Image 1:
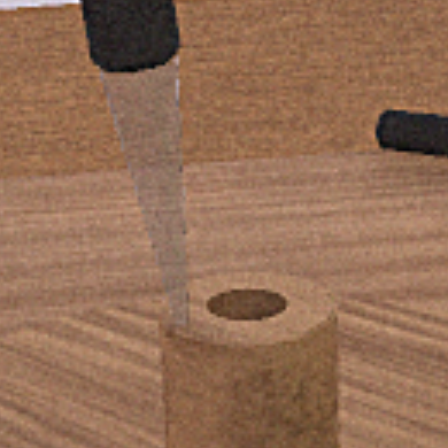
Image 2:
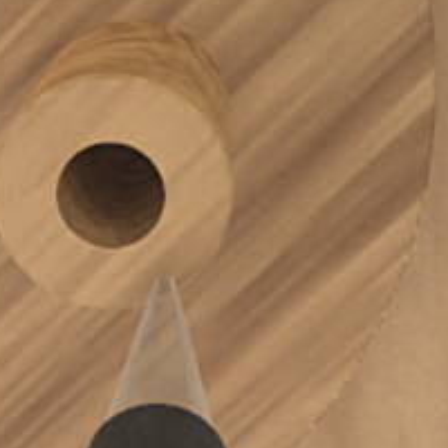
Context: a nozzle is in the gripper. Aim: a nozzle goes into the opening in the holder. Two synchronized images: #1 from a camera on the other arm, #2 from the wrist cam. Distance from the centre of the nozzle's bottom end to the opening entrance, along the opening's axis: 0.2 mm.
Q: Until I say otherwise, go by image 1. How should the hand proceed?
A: Tilt the nozzle's back end 6° right, pivoting on its leading end. Move the nozzle 6.9 mm right and 4.6 mm to the far side. Then guide it straight in.

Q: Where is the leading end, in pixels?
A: (182, 322)

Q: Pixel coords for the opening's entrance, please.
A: (247, 304)

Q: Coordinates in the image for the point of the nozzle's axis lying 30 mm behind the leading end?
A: (135, 48)

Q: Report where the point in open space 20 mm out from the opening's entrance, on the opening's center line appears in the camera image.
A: (240, 126)

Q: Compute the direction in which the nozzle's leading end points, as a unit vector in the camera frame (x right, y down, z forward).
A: [0.17, 0.93, 0.33]

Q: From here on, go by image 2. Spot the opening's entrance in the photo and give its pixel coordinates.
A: (110, 195)

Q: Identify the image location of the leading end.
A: (164, 282)

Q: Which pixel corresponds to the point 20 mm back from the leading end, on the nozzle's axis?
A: (160, 396)

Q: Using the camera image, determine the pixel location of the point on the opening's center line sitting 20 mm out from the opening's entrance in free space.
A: (89, 266)

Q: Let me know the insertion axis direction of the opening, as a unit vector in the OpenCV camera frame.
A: [0.04, -0.30, 0.95]

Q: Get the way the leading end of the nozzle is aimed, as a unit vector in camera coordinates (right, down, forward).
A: [0.02, -0.40, 0.92]

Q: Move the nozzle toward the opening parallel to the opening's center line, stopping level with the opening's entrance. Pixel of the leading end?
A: (164, 281)

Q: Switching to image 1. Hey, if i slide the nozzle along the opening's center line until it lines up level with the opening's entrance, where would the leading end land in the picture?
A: (182, 324)

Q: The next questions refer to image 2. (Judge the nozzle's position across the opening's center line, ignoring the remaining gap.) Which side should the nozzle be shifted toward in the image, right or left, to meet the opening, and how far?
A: Left, 5.6 mm
